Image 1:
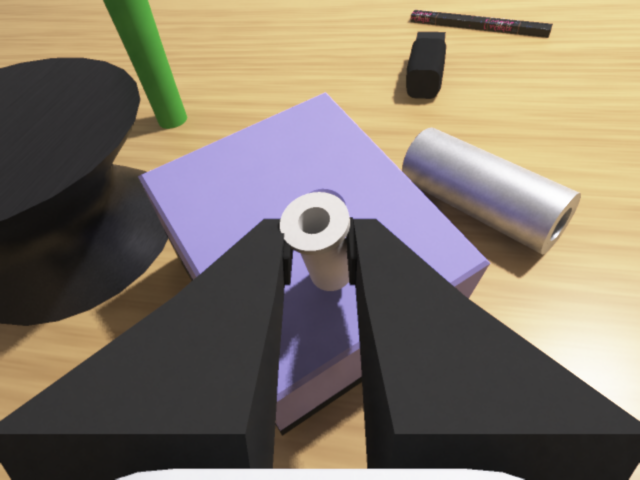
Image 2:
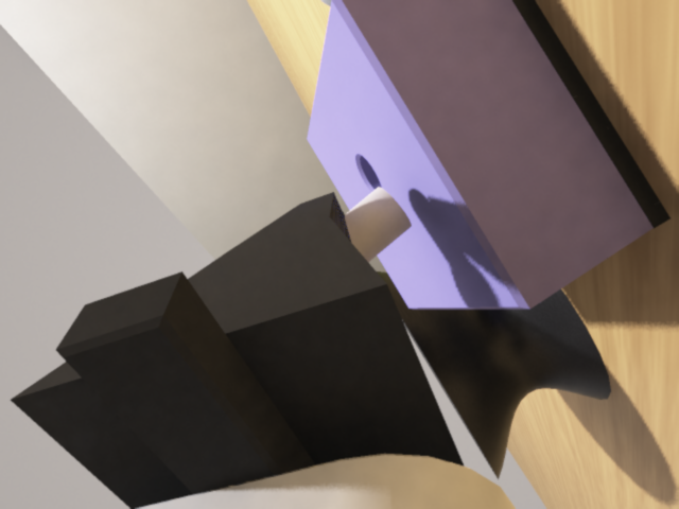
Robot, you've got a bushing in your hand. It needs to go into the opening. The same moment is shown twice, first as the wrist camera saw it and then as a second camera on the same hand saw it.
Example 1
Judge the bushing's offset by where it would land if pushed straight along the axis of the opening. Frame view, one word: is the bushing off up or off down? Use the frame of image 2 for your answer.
down

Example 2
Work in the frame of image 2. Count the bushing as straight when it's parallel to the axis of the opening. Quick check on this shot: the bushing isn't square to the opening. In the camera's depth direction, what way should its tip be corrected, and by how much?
Away from the camera, 5°

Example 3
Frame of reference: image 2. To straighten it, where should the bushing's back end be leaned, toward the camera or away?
It should be leaned toward the camera.

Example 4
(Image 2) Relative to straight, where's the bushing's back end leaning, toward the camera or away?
It's leaning away from the camera.

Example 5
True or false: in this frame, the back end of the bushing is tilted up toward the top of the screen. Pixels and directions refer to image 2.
False

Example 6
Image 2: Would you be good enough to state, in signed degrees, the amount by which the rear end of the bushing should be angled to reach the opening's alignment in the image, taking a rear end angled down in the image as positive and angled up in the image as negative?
-9°

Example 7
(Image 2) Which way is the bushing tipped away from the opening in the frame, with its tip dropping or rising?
rising

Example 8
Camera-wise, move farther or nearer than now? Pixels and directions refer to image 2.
Farther

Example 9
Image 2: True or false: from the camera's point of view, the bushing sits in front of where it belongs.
True

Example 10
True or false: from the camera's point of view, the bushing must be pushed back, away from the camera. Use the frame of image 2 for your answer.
True
